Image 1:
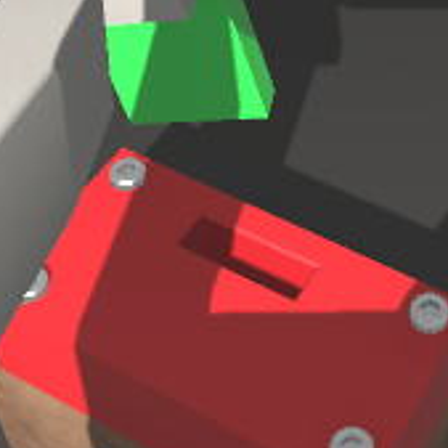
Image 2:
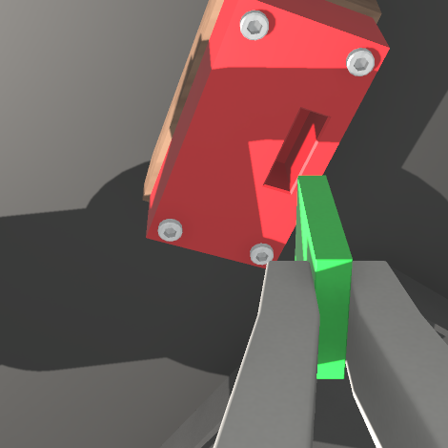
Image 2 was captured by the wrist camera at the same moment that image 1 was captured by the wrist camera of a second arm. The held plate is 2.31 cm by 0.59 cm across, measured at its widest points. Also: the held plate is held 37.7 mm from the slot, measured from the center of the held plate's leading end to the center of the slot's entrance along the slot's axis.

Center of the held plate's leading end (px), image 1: [203, 108]
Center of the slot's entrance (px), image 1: [246, 254]
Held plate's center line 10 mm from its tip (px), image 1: [186, 64]
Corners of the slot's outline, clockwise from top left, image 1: [201, 213], [316, 266], [294, 298], [177, 242]
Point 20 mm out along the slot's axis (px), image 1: [242, 178]
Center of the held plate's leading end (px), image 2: [309, 225]
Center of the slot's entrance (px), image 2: [295, 152]
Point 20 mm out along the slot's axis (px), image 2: [305, 197]
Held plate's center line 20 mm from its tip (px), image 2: [319, 271]
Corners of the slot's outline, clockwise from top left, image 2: [301, 109], [328, 118], [290, 192], [264, 185]
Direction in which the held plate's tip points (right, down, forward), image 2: [0.00, -0.37, 0.93]
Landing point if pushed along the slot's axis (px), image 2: [289, 135]
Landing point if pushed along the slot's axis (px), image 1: [214, 259]
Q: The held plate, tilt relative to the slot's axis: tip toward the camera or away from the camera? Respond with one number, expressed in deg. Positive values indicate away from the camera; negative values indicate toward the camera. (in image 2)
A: 13
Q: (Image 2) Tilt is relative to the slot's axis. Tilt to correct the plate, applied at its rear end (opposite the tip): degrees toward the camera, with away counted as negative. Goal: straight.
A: -13°
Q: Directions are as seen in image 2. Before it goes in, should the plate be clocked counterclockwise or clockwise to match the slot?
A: clockwise
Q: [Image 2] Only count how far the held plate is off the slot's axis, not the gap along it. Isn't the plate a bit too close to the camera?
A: Yes
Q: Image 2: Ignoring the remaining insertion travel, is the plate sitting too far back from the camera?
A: No.
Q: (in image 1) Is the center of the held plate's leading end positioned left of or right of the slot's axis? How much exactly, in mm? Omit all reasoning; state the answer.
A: 5.7 mm left
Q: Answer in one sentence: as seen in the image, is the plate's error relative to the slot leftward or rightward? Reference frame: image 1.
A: Its error is leftward.
